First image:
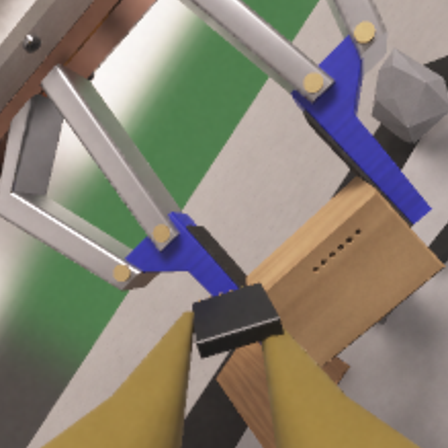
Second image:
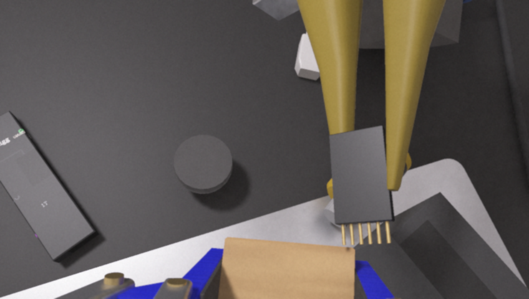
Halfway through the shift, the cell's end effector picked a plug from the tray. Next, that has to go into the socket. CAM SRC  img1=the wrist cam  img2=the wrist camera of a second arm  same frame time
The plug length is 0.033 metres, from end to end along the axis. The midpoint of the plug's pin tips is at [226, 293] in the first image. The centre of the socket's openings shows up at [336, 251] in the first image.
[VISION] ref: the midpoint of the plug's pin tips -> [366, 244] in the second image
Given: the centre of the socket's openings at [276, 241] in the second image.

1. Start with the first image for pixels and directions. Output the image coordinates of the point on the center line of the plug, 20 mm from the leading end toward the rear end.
[233, 317]
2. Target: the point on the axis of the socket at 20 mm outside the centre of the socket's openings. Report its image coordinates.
[353, 277]
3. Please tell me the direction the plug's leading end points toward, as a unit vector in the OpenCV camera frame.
[-0.01, -0.28, 0.96]
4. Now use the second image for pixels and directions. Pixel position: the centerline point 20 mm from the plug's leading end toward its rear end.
[360, 174]
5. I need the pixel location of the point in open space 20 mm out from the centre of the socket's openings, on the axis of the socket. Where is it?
[281, 178]
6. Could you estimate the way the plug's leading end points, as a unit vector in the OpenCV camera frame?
[0.01, 0.96, -0.29]
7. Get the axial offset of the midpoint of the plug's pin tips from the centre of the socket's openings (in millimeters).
0.8
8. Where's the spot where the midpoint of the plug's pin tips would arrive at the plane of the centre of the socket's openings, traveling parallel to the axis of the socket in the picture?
[366, 246]
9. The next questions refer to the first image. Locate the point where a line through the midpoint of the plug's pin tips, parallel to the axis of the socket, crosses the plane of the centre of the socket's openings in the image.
[226, 292]
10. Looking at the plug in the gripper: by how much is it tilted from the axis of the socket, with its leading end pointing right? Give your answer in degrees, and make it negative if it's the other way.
-5.1
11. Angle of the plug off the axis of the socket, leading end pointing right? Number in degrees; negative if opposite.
-5.1
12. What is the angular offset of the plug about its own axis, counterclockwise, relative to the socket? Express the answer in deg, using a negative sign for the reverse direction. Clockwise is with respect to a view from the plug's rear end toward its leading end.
-27.4
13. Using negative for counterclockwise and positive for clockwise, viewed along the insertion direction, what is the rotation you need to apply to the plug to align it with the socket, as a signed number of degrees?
-27.4°
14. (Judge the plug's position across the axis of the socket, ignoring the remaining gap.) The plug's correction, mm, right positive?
27.2 mm
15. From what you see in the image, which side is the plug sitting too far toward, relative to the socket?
The left
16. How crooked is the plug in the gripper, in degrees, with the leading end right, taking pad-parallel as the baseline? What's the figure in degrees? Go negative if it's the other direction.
-4.2
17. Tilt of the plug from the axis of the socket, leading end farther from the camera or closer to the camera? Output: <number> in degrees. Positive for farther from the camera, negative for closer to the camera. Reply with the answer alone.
2.3
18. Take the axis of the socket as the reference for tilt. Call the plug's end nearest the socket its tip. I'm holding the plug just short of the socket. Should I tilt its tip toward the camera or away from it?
Toward the camera.
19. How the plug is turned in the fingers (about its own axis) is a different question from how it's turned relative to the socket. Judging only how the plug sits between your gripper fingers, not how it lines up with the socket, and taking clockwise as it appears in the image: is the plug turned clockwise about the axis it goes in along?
No
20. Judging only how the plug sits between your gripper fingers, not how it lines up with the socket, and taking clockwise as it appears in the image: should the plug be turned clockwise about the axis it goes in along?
Yes
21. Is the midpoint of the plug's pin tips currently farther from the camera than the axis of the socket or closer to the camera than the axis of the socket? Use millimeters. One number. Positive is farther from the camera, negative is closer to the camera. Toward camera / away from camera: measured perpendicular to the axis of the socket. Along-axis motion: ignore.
1.5
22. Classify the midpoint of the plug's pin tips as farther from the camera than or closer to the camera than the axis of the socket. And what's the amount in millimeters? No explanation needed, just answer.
1.5 mm farther
